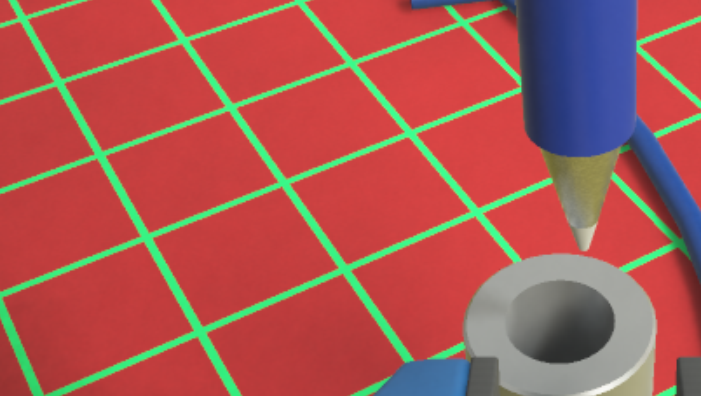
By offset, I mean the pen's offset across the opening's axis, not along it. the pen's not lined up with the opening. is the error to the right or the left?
to the right
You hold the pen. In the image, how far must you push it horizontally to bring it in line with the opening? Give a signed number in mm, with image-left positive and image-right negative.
+2.5 mm
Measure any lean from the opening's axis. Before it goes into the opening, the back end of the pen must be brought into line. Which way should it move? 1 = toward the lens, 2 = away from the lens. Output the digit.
1
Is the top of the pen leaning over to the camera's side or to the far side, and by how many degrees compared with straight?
To the far side, 2 degrees.
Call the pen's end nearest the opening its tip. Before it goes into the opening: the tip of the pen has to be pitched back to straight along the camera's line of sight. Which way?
Away from the lens
